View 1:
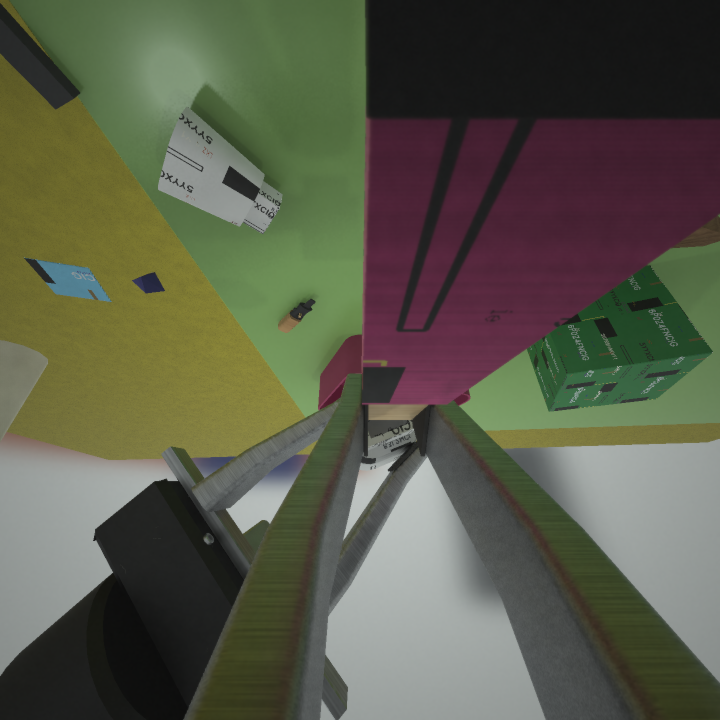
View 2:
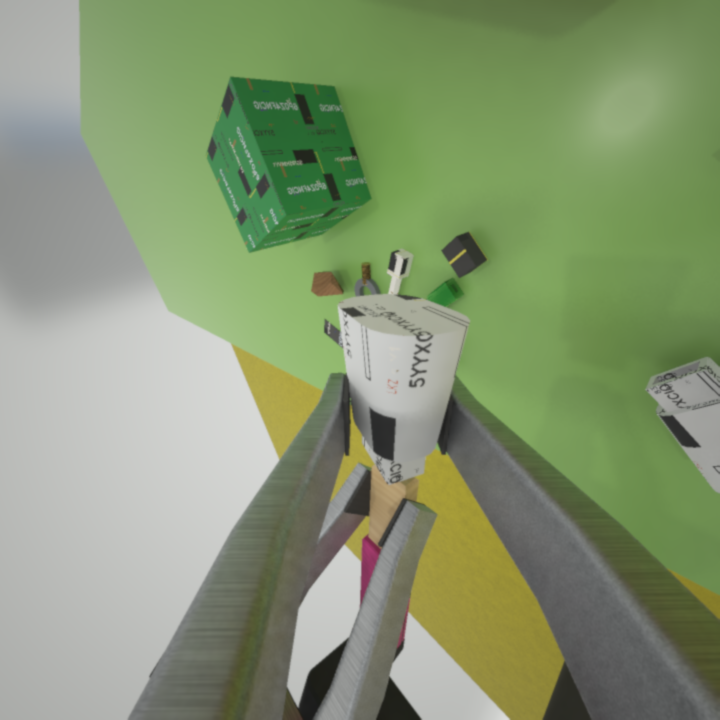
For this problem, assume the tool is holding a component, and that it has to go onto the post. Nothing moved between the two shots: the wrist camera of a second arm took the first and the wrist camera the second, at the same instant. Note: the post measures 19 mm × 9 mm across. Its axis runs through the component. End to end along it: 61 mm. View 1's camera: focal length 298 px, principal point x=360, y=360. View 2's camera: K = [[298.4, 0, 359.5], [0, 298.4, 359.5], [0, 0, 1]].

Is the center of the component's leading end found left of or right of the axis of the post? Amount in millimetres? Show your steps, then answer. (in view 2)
Leading end at x=391, y=456, post at x=395, y=470
Gap along the axis ≈ 9.5 mm
Pushed straight on, it lands at x=389, y=474
Its miss has a component of 5.1 px left
Scale that way ≈ 2.38 px/mm
Offset = 5.1 / 2.38 = 2.1 mm
=> Left, 2.1 mm
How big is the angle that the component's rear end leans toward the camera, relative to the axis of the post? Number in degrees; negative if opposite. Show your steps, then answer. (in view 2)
If it were straight, the component would be seen about 50° from end-on
It's seen about 47° from end-on
Its rear end leans 50 - 47 = 3° toward the camera, so its leading end points away from the camera
=> +3
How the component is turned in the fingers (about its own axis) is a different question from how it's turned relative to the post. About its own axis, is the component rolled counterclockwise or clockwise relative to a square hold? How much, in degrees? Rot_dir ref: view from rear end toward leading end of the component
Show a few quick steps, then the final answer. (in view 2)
Across its leading end, its midline runs from x=373, y=462 to x=407, y=451
Square in the fingers, that would run from x=371, y=457 to x=410, y=456
So it's rolled about 22° counterclockwise
=> Counterclockwise, 22°
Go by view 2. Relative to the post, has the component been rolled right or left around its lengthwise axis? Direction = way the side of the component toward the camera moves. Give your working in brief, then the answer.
Across its leading end, its midline runs from x=373, y=462 to x=407, y=451
Matched to the post, that would run from x=377, y=466 to x=403, y=447
So it's rolled about 21° left
=> Left
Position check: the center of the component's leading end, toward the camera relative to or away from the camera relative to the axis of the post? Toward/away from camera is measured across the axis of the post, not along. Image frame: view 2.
Toward
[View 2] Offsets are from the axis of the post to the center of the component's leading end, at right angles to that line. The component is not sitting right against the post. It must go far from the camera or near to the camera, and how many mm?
Far from the camera, by 2.7 mm.
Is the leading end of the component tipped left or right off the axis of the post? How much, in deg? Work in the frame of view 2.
Right, 1°
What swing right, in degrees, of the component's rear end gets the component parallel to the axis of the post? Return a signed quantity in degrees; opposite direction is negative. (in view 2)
+1
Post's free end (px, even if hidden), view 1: x=388, y=410
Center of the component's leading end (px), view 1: x=386, y=421
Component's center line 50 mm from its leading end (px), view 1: x=379, y=436
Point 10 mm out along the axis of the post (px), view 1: x=386, y=413
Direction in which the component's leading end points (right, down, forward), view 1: [0.00, -0.37, -0.93]
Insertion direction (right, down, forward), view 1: [0.00, -0.33, -0.94]
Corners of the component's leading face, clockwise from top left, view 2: x=361, y=442, x=393, y=433, x=425, y=473, x=388, y=486
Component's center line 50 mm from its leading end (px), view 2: x=396, y=342
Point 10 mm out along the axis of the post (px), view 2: x=396, y=452
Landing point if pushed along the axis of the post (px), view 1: x=388, y=418
